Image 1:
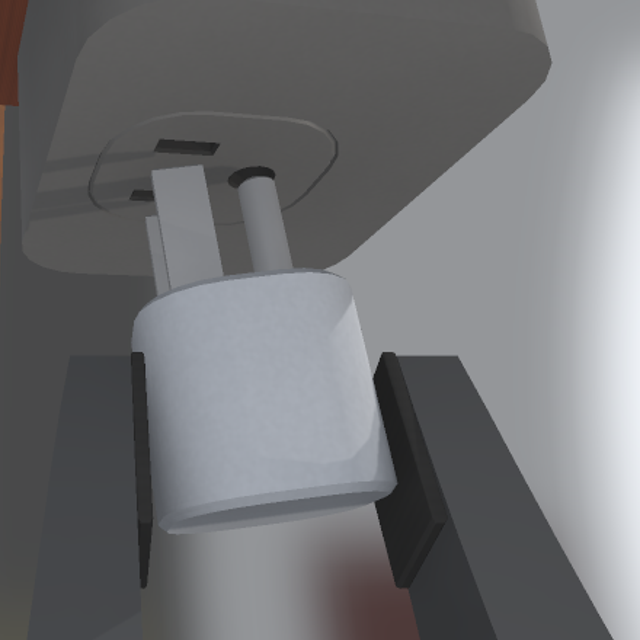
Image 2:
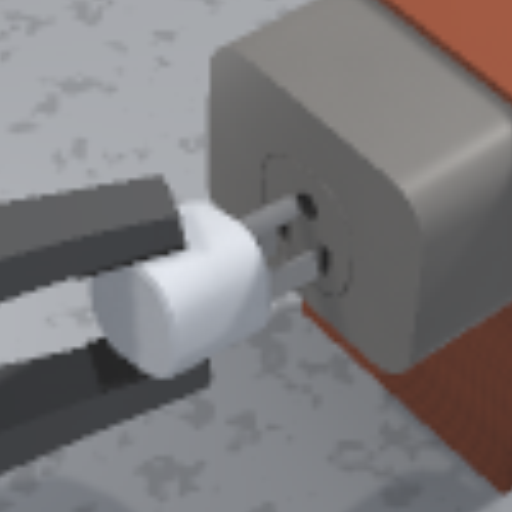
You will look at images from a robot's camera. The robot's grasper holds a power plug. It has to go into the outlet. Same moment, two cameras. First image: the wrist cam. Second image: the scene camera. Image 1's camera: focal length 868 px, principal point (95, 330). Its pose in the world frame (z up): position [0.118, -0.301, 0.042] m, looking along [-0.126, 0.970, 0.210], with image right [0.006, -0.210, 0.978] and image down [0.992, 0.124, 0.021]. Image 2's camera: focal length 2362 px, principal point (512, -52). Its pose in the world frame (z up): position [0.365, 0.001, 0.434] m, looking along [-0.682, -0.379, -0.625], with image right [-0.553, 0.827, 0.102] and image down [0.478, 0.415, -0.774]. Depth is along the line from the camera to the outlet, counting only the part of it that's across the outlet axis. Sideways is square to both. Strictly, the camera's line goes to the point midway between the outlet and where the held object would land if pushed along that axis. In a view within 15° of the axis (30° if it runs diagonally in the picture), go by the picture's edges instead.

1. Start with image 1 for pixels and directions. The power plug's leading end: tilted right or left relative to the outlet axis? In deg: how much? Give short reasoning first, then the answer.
Leading end at (210, 188)
30 mm back along its center line: (253, 412)
If it were straight, that would be at (234, 413)
The difference has a component of 18.8 px right
At about 8.55 px/mm, that's 18.8 / 8.55 = 2.2 mm
Its back end leans asin(2.2 / 30) = 4° that way, so its leading end points left
Answer: 4° left

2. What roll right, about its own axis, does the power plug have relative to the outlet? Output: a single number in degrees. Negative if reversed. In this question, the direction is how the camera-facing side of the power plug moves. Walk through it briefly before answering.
Across its leading end, its midline runs from (148, 195) to (272, 180)
Matched to the outlet, that would run from (150, 188) to (269, 187)
So it's rolled about 12° left
Answer: -12

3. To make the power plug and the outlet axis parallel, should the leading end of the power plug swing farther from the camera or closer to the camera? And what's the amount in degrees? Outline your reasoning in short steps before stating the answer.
If it were straight, the power plug would be seen about 62° from end-on
It's seen about 64° from end-on
Its back end leans 64 - 62 = 2° farther from the camera, so its leading end points closer to the camera
Answer: 2° farther
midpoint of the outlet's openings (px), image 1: (209, 175)
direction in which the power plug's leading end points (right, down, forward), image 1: [-0.13, -0.94, 0.32]
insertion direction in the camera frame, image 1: [-0.05, -0.94, 0.33]
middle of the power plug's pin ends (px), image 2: (294, 229)
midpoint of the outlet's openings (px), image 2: (305, 225)
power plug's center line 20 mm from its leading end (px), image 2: (218, 268)
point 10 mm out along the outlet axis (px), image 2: (268, 247)
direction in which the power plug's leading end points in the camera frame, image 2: [0.71, -0.32, 0.63]
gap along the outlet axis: 2.3 mm
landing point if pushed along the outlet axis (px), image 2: (303, 224)
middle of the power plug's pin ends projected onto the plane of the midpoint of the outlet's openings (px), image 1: (209, 172)
